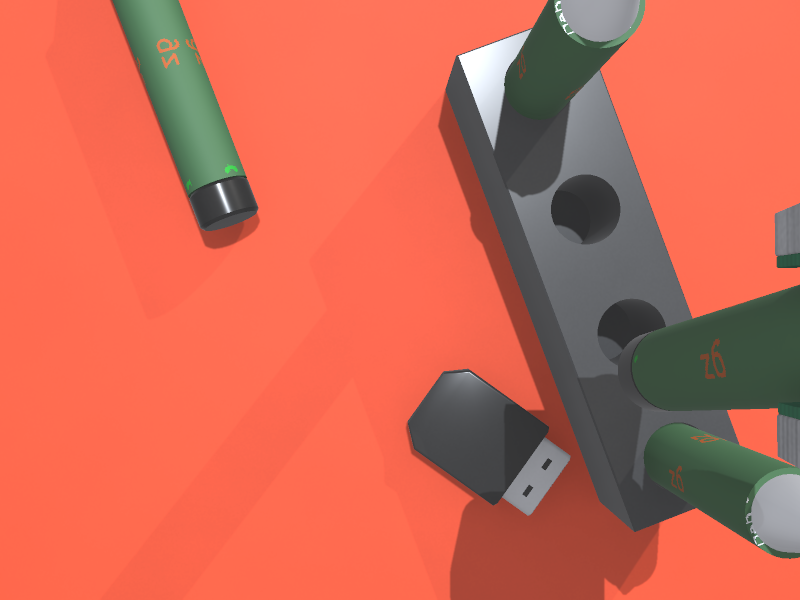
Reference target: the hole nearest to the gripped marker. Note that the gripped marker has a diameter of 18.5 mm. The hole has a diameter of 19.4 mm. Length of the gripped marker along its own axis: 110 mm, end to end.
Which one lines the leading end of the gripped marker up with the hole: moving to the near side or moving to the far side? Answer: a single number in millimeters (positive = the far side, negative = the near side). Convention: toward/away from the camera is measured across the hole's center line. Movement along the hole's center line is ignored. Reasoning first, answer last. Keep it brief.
Leading end at [655, 371], hole at [632, 333]
Gap along the axis ≈ 31.5 mm
Pushed straight in, it lands at [613, 361]
Its miss has a component of 13.7 px to the near side
Scale that way ≈ 3.59 px/mm
Offset = 13.7 / 3.59 = 3.8 mm
Answer: 3.8
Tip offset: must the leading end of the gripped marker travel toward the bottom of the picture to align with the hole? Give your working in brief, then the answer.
Leading end at [655, 371], hole at [632, 333]
Gap along the axis ≈ 31.5 mm
Pushed straight in, it lands at [613, 361]
Its miss has a component of 31.0 px toward the bottom of the picture
Scale that way ≈ 3.62 px/mm
Offset = 31.0 / 3.62 = 8.6 mm
Answer: no
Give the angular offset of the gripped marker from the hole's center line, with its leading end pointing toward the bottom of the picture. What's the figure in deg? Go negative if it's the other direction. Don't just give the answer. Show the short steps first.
Leading end at [655, 371]
50 mm back along its center line: [762, 353]
If it were straight, that would be at [764, 397]
The difference has a component of 43.0 px toward the top of the picture
At about 5.92 px/mm, that's 43.0 / 5.92 = 7.3 mm
Its tail end leans asin(7.3 / 50) = 8° that way, so its leading end points toward the bottom of the picture
Answer: 8
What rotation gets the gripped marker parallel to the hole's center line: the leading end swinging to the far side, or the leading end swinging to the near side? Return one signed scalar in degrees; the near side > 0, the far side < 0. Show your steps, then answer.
Leading end at [655, 371]
50 mm back along its center line: [762, 353]
If it were straight, that would be at [764, 397]
The difference has a component of 7.5 px to the near side
At about 5.82 px/mm, that's 7.5 / 5.82 = 1.3 mm
Its tail end leans asin(1.3 / 50) = 1° that way, so its leading end points to the far side
Answer: 1
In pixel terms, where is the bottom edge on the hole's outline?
[626, 368]
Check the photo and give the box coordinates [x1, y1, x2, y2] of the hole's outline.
[597, 298, 666, 368]
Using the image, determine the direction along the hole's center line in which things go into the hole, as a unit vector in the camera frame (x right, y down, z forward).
[-0.03, 0.00, 1.00]
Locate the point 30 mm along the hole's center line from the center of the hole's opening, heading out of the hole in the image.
[674, 338]
